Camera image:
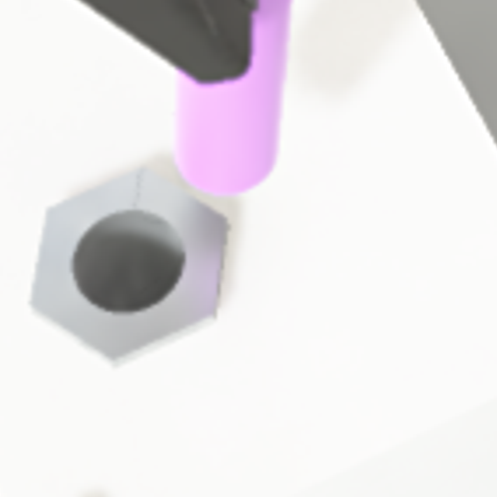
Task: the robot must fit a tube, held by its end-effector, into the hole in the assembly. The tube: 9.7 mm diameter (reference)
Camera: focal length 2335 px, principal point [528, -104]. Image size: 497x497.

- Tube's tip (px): [227, 147]
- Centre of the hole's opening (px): [128, 261]
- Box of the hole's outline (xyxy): [72, 210, 185, 313]
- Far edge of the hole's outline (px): [116, 212]
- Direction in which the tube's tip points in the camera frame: [-0.13, 0.54, 0.83]
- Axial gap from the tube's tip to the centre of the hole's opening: 7.1 mm
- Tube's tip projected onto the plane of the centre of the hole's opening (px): [234, 182]
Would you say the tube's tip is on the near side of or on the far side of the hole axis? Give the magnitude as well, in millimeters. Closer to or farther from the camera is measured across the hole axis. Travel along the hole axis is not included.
Far side, 5.0 mm
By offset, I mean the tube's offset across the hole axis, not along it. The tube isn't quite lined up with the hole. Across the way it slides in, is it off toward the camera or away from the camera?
away
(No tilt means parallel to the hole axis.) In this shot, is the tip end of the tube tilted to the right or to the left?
It's tilted to the left.
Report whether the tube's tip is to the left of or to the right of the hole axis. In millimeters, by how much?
Right, 11.2 mm
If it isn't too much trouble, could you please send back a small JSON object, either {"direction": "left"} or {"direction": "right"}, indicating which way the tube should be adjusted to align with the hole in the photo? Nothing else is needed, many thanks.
{"direction": "left"}
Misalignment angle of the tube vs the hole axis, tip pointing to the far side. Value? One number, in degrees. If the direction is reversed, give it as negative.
2
